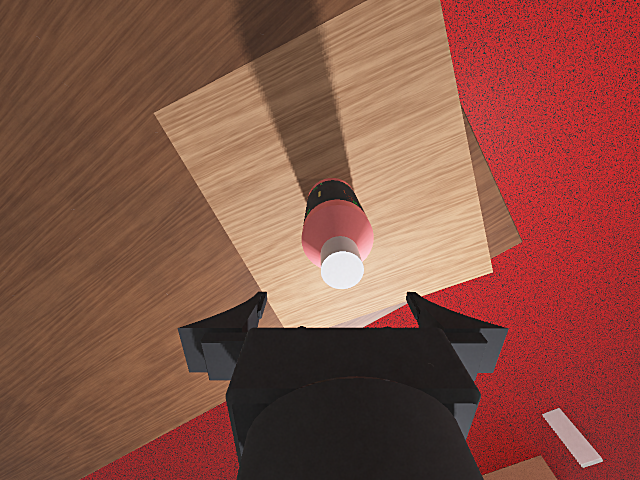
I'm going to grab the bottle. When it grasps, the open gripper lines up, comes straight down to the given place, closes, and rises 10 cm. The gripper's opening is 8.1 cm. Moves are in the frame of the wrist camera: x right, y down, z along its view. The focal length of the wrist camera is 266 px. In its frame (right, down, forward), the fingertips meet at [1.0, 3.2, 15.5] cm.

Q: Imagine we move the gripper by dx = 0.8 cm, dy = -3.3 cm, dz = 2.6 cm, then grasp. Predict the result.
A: It slips out as the fingers close.
